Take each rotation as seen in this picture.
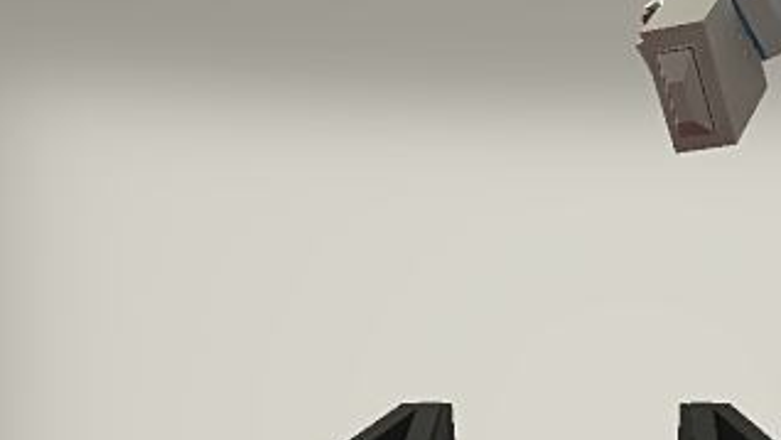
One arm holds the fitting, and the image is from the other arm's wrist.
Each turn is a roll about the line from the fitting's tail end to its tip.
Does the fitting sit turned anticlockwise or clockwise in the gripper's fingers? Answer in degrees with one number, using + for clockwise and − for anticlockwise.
17
